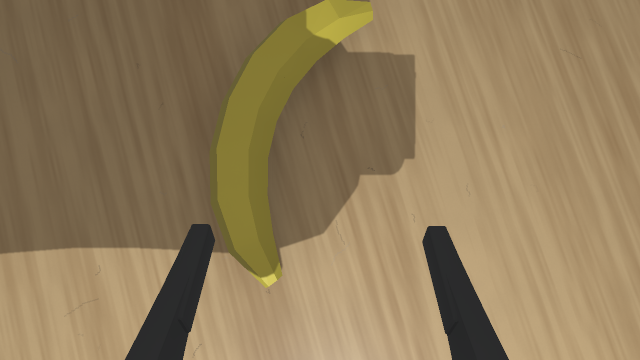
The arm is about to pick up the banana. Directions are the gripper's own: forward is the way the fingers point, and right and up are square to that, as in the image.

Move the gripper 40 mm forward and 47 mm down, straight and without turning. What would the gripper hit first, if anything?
The banana

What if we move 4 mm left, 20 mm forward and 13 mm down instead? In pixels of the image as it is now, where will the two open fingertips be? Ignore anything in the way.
[219, 214] and [399, 215]

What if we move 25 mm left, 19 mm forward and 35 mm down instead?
[186, 243] and [350, 244]
